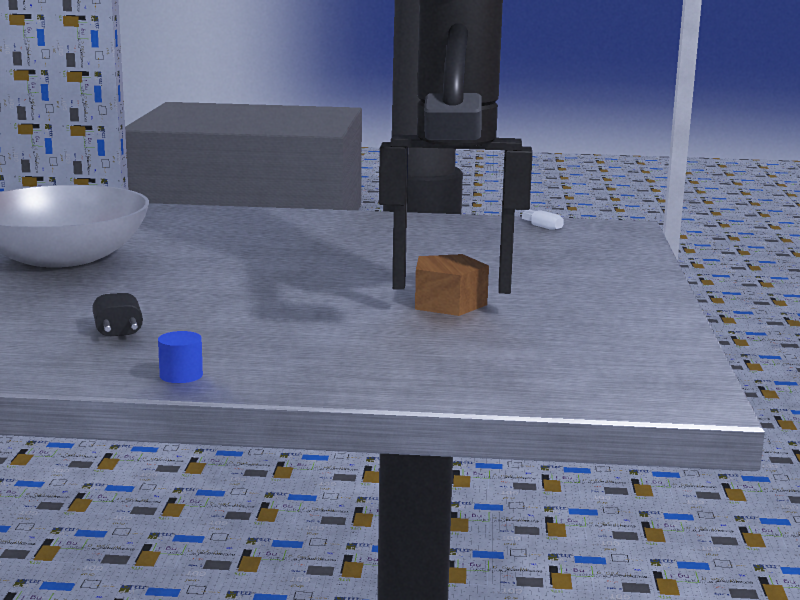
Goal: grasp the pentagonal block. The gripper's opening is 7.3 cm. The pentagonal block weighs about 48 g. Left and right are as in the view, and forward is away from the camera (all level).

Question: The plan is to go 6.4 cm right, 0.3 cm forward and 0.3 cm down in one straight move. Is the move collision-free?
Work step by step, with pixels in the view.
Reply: Path of the gripper's tip: (451, 288) to (532, 292)
Height above the table: 2.0 cm to 1.7 cm
After 0.9 cm, a finger hits the pentagonal block at (416, 285).
Answer: No
